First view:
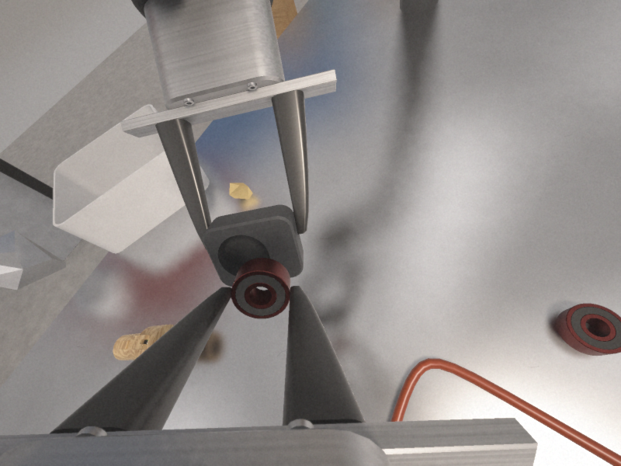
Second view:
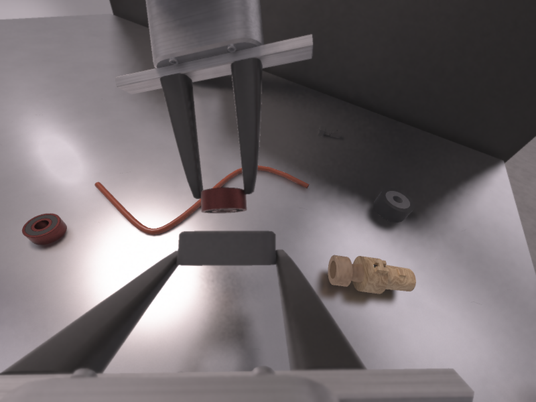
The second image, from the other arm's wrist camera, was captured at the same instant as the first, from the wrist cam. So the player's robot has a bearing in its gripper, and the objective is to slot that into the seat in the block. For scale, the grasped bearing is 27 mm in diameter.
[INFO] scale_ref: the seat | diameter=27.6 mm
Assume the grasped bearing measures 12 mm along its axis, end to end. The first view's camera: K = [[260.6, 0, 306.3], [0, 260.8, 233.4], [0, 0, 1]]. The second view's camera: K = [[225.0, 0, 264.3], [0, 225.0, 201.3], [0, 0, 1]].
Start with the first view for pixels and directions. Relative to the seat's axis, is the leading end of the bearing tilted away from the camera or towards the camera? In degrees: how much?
away, 5°
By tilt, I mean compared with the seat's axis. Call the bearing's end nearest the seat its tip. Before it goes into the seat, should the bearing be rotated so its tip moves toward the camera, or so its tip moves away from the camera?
It should be rotated so its tip moves toward the camera.
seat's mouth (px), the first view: [243, 257]
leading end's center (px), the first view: [263, 281]
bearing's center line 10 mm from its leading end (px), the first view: [261, 293]
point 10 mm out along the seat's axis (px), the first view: [239, 268]
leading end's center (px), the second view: [224, 211]
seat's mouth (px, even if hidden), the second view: [241, 233]
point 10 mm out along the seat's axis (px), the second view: [241, 216]
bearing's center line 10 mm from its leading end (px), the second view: [223, 194]
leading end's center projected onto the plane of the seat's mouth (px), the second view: [223, 234]
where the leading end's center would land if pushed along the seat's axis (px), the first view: [267, 264]
